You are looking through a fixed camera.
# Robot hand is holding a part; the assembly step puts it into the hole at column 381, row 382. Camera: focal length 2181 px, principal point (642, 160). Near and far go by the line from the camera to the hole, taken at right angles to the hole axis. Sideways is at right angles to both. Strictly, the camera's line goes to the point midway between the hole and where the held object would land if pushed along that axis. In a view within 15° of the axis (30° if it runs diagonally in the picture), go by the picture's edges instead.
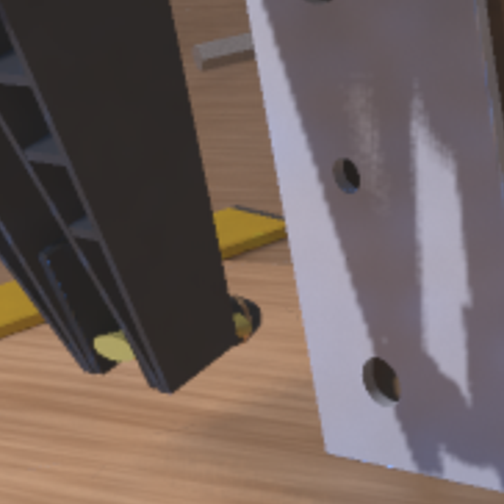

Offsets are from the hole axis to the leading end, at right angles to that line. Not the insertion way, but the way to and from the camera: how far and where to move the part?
8.9 mm farther from the camera
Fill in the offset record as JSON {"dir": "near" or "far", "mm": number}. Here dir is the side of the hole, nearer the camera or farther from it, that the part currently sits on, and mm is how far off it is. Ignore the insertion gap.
{"dir": "near", "mm": 8.9}
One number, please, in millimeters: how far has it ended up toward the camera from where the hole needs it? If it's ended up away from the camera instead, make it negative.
+8.9 mm
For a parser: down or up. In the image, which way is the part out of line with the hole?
up
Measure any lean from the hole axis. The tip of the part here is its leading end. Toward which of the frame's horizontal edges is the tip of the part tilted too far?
Toward the bottom edge
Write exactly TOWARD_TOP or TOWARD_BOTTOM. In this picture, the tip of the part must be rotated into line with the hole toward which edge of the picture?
TOWARD_TOP
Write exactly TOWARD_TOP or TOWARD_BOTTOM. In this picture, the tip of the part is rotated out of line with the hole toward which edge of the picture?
TOWARD_BOTTOM
